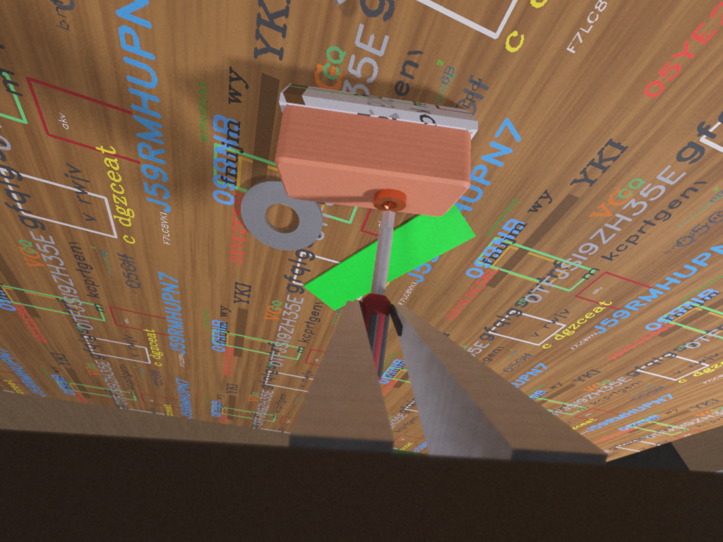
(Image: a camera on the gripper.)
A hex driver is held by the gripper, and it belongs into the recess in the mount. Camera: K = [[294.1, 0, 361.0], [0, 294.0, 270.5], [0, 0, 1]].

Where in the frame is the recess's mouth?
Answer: (389, 205)
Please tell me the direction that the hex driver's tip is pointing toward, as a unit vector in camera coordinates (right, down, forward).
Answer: [0.14, -0.98, 0.14]
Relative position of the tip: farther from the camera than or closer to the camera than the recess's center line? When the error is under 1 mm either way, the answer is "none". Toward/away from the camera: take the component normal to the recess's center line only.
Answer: farther
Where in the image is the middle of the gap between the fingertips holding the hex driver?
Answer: (375, 306)
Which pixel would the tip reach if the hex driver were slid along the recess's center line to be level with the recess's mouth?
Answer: (389, 207)
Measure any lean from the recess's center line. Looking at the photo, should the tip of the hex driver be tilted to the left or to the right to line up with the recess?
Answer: To the left.
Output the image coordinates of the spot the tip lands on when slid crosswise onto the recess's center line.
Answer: (389, 210)
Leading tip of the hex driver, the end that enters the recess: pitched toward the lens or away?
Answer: Toward the lens
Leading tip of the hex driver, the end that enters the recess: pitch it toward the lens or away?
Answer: Away
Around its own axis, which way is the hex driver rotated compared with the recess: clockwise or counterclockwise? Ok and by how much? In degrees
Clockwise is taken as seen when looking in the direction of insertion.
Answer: Can't tell exactly from this view: somewhere between 13° clockwise and 20° counterclockwise. I'd look again from closer, or from another side.
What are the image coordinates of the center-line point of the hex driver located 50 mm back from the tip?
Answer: (376, 303)
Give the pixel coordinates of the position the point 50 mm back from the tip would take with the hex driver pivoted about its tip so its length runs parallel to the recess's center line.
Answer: (381, 303)
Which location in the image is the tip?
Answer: (388, 212)
